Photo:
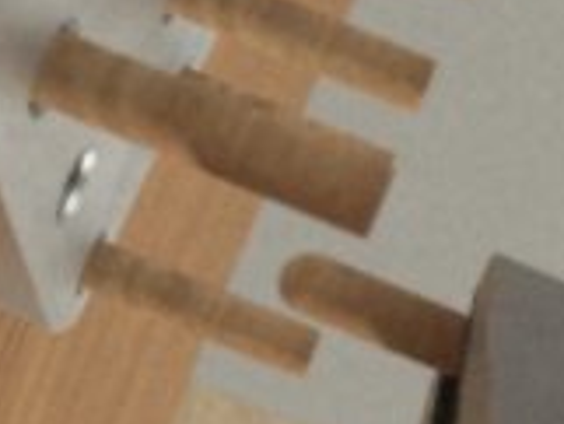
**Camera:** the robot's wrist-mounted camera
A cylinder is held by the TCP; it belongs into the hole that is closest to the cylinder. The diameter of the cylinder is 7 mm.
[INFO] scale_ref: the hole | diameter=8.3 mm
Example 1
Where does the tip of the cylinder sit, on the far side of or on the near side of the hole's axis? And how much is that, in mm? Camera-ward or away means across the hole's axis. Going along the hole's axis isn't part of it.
Near side, 1.3 mm
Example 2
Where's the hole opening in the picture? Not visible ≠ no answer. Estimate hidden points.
(75, 184)
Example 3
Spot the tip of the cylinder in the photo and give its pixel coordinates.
(281, 271)
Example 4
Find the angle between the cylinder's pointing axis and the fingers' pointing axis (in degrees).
91°
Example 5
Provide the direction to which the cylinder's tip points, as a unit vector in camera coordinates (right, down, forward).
[-0.91, -0.38, -0.18]
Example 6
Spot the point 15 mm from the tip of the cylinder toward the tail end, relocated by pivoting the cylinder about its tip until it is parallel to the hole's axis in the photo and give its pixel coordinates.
(406, 323)
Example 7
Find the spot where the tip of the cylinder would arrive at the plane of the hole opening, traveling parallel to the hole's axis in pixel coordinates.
(72, 184)
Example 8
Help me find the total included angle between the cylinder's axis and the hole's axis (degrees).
0°
